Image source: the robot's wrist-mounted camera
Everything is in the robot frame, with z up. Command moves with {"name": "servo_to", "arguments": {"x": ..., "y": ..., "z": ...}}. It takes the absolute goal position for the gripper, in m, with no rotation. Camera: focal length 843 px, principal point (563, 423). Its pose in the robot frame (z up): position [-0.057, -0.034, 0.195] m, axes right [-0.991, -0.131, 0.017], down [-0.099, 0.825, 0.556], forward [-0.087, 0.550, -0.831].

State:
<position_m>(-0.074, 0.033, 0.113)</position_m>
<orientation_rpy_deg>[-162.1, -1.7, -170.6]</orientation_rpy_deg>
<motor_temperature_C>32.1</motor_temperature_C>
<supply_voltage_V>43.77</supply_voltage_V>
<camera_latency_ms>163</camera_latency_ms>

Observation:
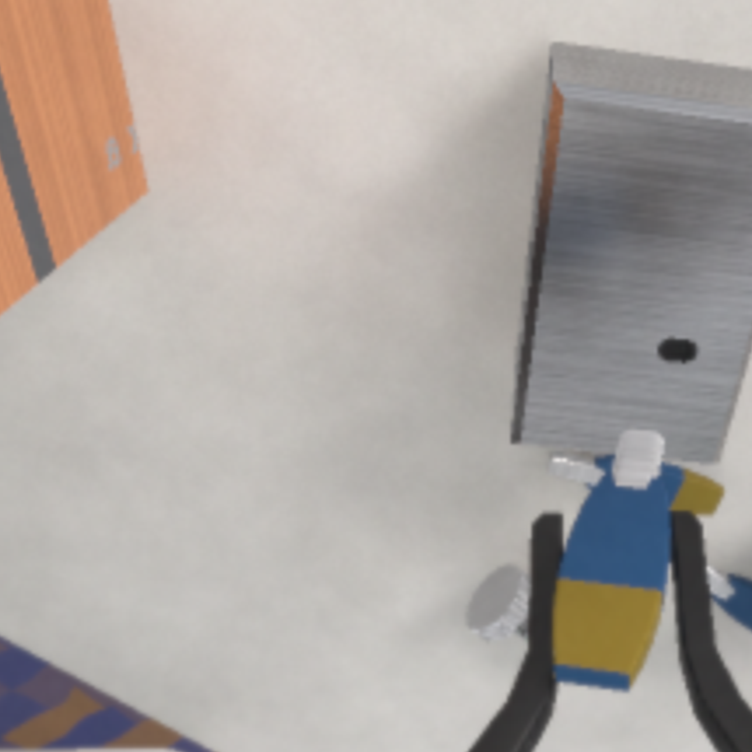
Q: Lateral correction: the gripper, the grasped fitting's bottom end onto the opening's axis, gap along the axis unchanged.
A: {"name": "servo_to", "arguments": {"x": -0.083, "y": 0.033, "z": 0.113}}
